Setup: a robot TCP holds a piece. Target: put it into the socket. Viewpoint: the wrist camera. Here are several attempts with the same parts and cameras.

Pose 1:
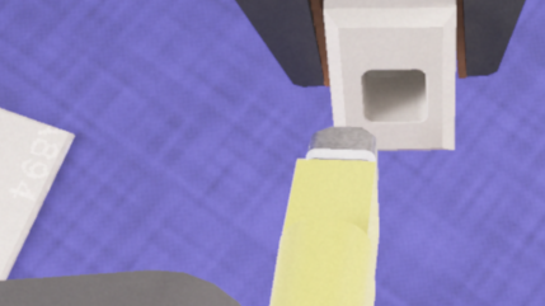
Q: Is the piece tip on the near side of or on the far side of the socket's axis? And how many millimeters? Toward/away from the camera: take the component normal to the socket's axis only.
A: 1 mm to the far side
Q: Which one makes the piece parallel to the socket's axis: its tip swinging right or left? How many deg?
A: 4° left
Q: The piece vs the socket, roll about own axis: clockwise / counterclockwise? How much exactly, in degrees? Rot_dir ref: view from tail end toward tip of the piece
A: 0°
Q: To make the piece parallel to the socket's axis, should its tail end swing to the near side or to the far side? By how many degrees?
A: 0°
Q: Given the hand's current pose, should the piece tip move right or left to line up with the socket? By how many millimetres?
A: 6 mm right
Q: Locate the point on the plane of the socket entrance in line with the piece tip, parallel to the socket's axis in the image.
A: [349, 99]
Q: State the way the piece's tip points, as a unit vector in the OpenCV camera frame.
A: [-0.01, -0.70, 0.71]

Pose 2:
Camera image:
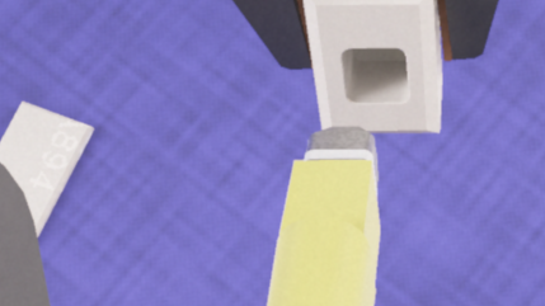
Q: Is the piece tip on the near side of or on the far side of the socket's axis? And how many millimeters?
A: 3 mm to the far side
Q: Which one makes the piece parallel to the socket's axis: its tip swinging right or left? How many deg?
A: 0°
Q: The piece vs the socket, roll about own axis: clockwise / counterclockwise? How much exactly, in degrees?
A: 0°
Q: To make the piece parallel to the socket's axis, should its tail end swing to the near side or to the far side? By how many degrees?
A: 1° to the near side
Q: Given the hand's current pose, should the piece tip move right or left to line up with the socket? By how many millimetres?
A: 3 mm right
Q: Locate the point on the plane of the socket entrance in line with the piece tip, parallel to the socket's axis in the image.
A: [354, 90]
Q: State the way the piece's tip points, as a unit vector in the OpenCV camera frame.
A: [-0.01, -0.70, 0.71]

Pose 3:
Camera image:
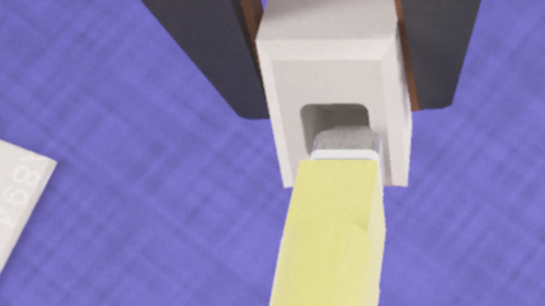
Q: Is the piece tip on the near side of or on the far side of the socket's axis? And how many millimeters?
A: 0 mm
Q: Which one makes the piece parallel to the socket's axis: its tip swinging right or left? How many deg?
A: 1° left
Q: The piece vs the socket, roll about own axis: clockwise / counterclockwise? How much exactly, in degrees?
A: 0°
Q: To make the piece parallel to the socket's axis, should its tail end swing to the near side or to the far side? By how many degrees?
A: 0°
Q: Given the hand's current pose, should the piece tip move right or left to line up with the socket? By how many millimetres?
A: 2 mm left
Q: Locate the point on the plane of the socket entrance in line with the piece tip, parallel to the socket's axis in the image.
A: [354, 137]
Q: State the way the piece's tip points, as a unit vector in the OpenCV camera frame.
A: [0.01, -0.70, 0.71]

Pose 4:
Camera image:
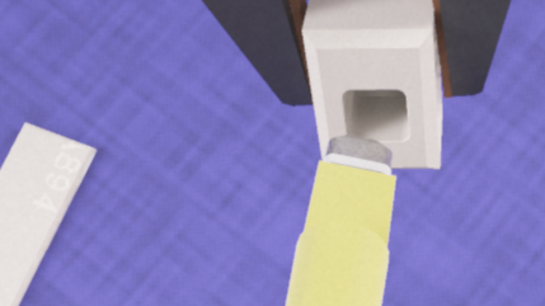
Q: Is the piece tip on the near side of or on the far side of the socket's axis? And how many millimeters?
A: 1 mm to the near side
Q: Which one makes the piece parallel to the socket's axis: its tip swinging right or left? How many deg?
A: 1° left
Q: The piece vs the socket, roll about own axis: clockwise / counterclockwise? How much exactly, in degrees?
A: 15° clockwise
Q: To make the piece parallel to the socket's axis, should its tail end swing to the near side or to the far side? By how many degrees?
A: 2° to the far side
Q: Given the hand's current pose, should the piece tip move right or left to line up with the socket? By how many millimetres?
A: 2 mm right
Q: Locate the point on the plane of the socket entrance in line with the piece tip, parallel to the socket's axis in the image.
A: [364, 110]
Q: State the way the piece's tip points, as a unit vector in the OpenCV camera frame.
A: [0.00, -0.67, 0.74]

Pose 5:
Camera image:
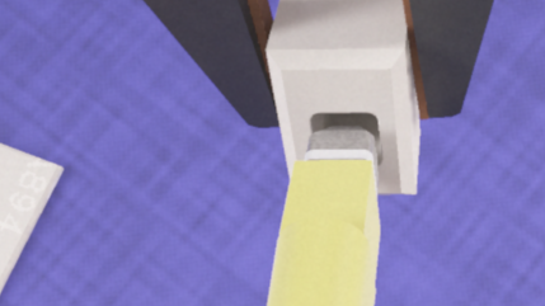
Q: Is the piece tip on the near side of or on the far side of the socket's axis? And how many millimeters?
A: 0 mm
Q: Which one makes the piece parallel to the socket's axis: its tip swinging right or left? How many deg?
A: 0°
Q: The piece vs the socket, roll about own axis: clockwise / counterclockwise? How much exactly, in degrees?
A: 0°
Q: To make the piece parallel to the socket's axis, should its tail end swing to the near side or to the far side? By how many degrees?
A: 0°
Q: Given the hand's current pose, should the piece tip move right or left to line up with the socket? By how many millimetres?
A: 0 mm
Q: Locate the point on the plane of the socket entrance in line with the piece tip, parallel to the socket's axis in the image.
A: [346, 140]
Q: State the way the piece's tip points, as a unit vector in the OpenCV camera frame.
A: [-0.01, -0.70, 0.71]

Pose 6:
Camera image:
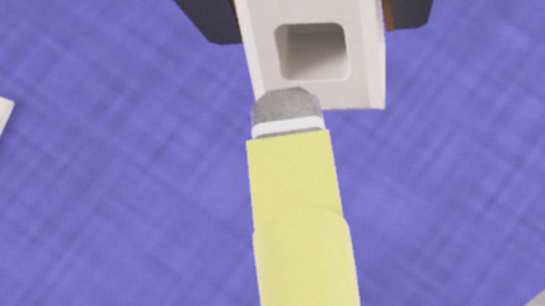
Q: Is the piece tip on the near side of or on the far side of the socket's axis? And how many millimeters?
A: 3 mm to the far side
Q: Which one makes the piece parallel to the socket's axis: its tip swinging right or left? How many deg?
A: 9° right
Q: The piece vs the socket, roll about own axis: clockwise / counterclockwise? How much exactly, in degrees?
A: 0°
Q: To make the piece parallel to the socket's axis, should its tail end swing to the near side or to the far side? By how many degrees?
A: 5° to the near side
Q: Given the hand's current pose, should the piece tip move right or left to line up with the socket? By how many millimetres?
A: 3 mm right
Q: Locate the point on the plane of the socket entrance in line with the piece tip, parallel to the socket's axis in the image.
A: [290, 68]
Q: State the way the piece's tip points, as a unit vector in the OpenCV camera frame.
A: [-0.20, -0.80, 0.56]

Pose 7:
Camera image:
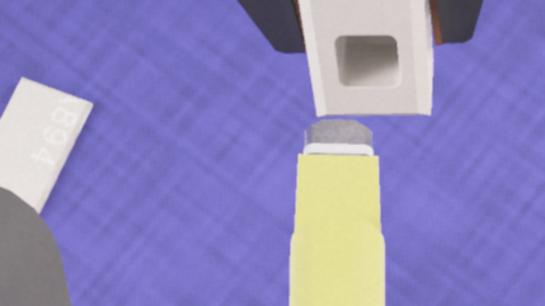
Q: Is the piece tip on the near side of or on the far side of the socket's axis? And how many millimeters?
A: 0 mm
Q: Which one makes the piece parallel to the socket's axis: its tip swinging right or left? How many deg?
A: 5° right
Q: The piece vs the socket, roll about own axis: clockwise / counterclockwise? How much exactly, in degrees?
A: 7° clockwise
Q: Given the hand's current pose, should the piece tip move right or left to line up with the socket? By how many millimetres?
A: 3 mm right
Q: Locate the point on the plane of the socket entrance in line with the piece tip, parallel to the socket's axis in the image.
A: [349, 57]
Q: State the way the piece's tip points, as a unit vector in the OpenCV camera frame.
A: [-0.10, -0.72, 0.69]

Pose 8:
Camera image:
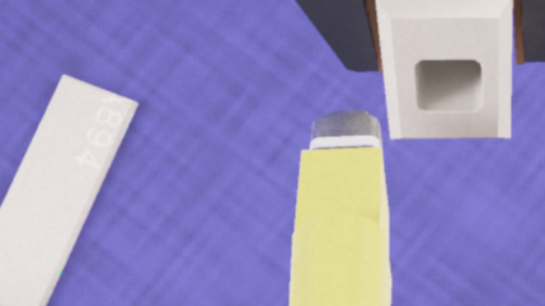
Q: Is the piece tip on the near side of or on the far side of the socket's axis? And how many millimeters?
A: 2 mm to the far side
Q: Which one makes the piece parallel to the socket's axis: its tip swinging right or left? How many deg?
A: 3° right
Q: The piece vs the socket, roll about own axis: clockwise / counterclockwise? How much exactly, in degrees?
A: 0°
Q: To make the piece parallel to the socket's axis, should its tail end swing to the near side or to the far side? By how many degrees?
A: 1° to the far side
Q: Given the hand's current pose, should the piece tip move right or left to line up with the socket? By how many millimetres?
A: 13 mm right
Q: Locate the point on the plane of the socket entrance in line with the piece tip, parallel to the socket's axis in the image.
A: [353, 87]
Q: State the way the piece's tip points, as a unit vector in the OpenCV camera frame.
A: [-0.06, -0.75, 0.66]
